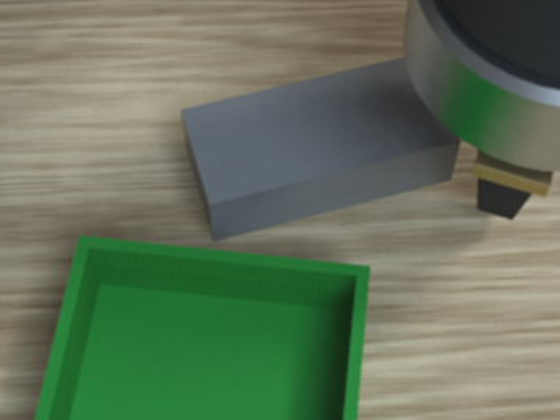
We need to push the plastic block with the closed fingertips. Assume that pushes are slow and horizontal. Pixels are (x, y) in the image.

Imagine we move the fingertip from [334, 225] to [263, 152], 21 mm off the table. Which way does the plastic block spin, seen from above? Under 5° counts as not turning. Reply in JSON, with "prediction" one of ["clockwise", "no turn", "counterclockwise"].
{"prediction": "clockwise"}
